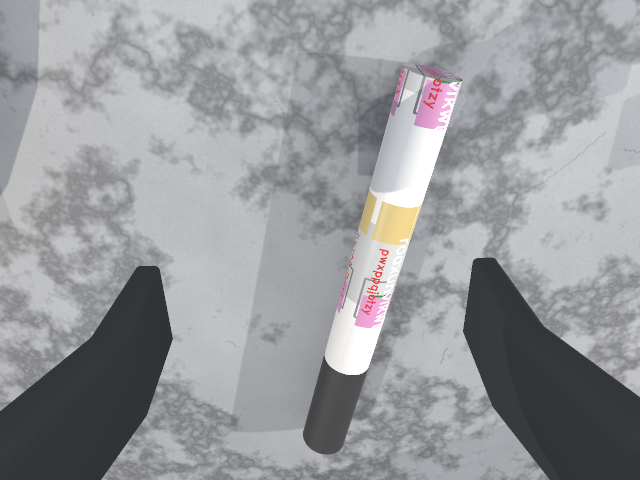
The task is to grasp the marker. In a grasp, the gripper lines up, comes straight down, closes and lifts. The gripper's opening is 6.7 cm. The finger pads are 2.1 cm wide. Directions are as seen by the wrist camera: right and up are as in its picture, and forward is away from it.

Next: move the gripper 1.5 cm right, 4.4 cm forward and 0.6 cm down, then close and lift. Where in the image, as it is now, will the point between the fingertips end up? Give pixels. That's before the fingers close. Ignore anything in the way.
(368, 304)

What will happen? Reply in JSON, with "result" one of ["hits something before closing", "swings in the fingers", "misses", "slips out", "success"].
{"result": "misses"}
